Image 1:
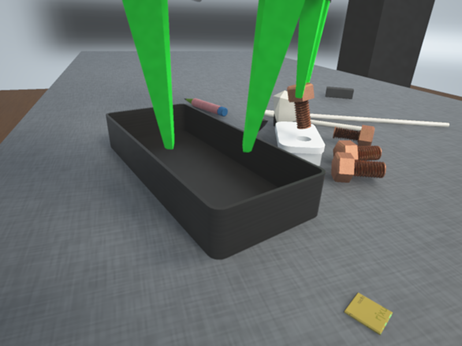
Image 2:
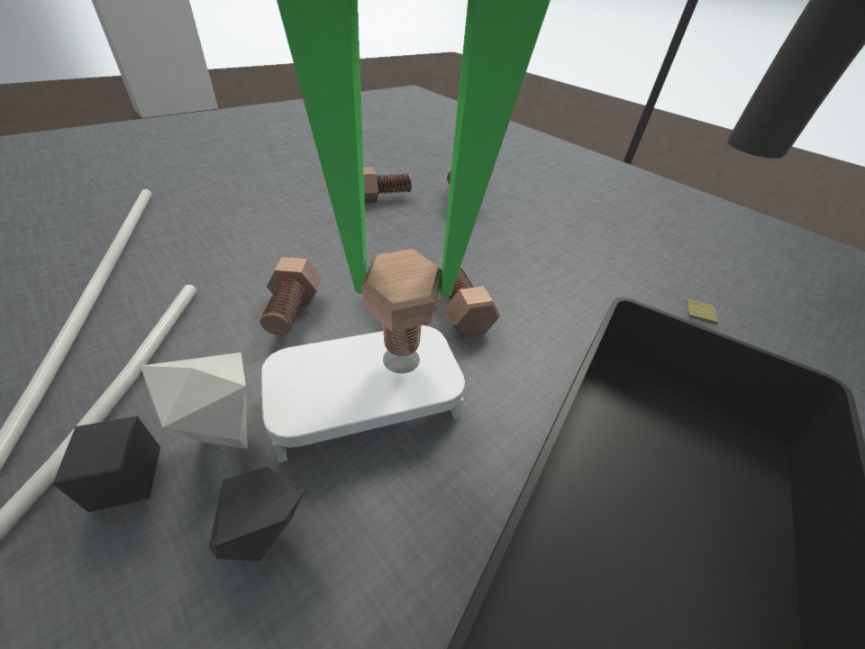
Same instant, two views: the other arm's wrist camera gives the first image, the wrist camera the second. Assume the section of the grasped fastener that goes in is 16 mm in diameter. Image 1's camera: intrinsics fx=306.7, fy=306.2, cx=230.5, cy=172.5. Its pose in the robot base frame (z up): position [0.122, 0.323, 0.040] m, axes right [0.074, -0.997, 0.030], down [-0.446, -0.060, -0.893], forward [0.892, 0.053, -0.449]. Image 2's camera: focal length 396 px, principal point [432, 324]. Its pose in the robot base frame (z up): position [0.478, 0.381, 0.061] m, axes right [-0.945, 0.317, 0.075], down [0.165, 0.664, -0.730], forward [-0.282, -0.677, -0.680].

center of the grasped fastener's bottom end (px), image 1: [304, 127]
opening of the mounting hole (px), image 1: [303, 138]
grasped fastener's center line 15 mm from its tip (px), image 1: [302, 113]
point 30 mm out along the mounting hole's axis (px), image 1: [307, 111]
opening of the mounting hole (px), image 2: [401, 359]
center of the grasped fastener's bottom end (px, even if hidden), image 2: [402, 341]
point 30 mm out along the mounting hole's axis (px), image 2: [403, 309]
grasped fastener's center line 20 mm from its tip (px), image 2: [402, 315]
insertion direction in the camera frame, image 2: [-0.08, 0.73, 0.68]
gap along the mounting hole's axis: 12.6 mm
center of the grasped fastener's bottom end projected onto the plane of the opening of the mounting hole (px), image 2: [401, 360]
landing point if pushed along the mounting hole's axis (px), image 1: [302, 138]
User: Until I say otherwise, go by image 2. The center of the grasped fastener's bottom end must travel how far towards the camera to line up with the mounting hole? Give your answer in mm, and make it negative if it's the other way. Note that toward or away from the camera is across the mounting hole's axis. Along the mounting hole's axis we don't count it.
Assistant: -1.0
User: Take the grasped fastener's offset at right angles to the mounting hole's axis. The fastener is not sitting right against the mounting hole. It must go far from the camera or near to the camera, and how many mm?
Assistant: Far from the camera, by 1.0 mm.
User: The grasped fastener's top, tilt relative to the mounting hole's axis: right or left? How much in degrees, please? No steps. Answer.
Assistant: 1° left
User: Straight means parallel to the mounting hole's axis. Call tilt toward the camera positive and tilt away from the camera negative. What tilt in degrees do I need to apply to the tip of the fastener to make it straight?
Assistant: +14°
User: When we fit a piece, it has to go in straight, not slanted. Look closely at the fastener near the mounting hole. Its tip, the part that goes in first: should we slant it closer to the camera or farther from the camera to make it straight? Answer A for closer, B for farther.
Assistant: A
